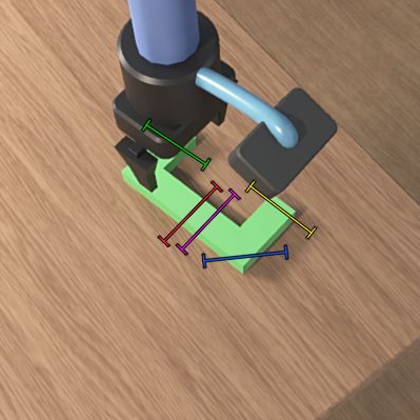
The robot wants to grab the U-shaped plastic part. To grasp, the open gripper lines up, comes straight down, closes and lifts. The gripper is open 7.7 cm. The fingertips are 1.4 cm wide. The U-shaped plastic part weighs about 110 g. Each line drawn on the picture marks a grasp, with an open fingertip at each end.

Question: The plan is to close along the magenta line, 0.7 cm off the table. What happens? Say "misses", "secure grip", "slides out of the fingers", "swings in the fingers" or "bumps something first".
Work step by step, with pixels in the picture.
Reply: Open fingertips: (181, 249) and (234, 194)
Way in: clear.
The fingers overlap it by 1.0 cm from their tips.
Width at the pads: 2.7 cm
Once gripped, the pads press on it head-on.
Weight: about 110 g
Center of mass: (201, 201), 2.4 cm horizontally from the middle of where it's gripped
The pads can hold that.
Answer: secure grip
